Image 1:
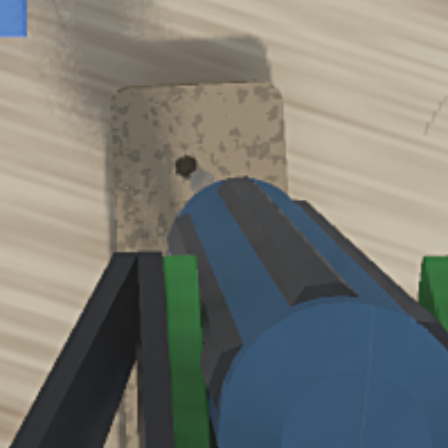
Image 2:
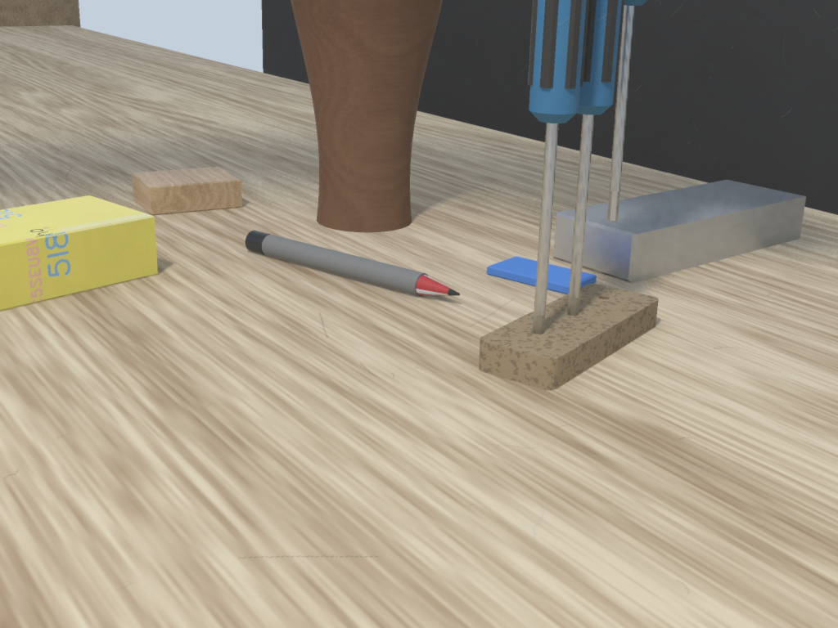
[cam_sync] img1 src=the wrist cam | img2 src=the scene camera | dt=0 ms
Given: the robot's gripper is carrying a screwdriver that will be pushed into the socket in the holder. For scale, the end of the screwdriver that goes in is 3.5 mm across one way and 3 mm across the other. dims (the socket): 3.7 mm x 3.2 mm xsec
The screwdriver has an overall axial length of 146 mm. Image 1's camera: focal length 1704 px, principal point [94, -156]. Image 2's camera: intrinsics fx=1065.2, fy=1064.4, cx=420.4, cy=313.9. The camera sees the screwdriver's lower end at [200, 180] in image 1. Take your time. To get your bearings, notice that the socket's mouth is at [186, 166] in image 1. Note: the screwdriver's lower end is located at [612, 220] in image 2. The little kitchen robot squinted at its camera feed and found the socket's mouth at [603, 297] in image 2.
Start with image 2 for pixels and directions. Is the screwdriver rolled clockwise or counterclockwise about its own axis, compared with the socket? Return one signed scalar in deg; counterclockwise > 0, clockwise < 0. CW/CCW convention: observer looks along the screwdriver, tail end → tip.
-3

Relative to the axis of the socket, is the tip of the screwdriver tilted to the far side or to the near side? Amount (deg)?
0°

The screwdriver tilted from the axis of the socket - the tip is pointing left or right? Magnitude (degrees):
right, 1°
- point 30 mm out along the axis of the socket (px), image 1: [198, 183]
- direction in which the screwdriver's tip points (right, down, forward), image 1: [0.01, 0.10, 0.99]
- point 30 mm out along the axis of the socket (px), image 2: [611, 209]
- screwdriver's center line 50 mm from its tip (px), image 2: [624, 64]
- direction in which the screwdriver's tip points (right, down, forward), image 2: [-0.02, 0.94, 0.33]
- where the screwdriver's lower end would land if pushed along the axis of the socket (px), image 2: [605, 297]
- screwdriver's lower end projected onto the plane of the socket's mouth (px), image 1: [190, 165]

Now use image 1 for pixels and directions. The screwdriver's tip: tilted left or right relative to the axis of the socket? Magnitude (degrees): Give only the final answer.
0°
